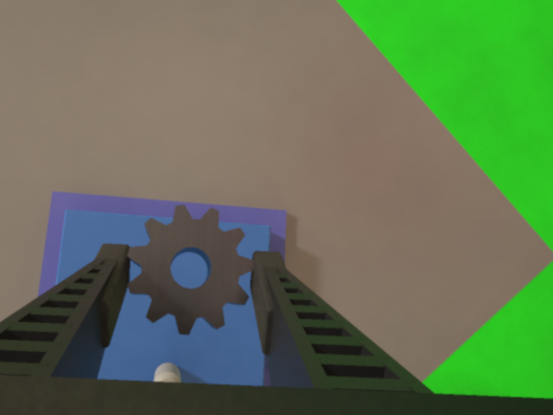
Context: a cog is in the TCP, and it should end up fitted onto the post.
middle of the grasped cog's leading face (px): (188, 270)
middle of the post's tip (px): (167, 388)
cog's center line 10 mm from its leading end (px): (190, 268)
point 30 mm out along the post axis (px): (166, 408)
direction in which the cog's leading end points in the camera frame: [-0.08, 0.25, 0.97]
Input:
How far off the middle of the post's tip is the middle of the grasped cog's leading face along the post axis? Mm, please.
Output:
Hard to tell when looking along the axis: probably 17 to 37 mm. A look from the side would settle it.
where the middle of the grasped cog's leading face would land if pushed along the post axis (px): (185, 274)
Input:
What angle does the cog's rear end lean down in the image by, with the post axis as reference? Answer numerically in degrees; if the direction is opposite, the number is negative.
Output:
-2.2
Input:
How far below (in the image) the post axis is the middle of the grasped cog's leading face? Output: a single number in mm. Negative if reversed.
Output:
-39
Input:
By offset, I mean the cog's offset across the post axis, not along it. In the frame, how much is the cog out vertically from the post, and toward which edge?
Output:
39 mm, toward the top edge
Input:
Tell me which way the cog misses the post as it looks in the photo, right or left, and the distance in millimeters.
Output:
Right, 6 millimeters
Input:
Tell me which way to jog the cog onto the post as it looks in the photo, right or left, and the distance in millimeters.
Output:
Left, 6 millimeters
